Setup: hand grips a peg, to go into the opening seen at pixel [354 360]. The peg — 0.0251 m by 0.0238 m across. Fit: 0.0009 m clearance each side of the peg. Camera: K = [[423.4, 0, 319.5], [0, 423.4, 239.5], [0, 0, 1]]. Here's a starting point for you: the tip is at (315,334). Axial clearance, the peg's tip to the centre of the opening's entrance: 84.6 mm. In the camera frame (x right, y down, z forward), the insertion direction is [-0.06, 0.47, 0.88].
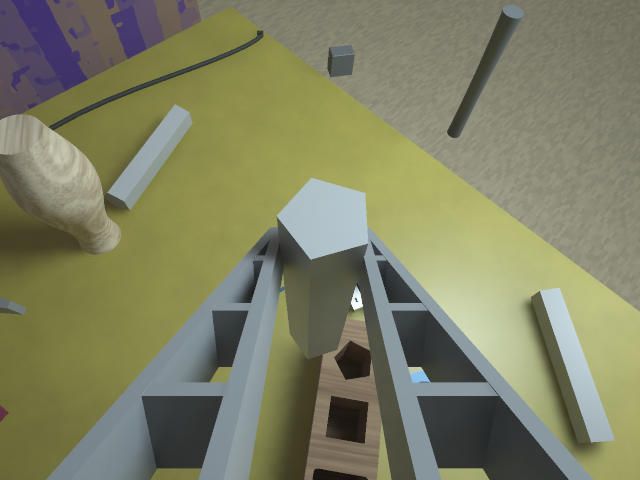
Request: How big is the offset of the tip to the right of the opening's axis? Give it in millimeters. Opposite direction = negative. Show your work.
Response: Tip at (315,334), opening at (354,360)
Gap along the axis ≈ 84.6 mm
Pushed straight in, it lands at (309,368)
Its miss has a component of 45.1 px left
Scale that way ≈ 1.45 px/mm
Offset = 45.1 / 1.45 = 31.1 mm
Answer: -31.1

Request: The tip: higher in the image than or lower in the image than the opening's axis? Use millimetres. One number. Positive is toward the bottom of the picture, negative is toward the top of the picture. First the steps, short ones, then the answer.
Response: Tip at (315,334), opening at (354,360)
Gap along the axis ≈ 84.6 mm
Pushed straight in, it lands at (309,368)
Its miss has a component of 7.8 px toward the bottom of the picture
Scale that way ≈ 1.49 px/mm
Offset = 7.8 / 1.49 = 5.2 mm
Answer: 5.2

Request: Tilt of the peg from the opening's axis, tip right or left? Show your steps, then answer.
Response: Tip at (315,334)
50 mm back along its center line: (318,300)
If it were straight, that would be at (322,300)
The difference has a component of 3.7 px left
At about 2.49 px/mm, that's 3.7 / 2.49 = 1.5 mm
Its tail end leans asin(1.5 / 50) = 2° that way, so its tip points right
Answer: Right

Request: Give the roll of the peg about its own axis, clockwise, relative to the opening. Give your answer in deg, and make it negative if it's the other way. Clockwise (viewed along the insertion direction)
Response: -9

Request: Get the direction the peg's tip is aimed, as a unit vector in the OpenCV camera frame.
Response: [-0.03, 0.47, 0.88]

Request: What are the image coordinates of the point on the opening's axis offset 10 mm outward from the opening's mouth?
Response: (356,357)

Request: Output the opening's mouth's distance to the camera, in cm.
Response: 30.5 cm

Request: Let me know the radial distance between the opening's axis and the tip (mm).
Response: 31.5 mm
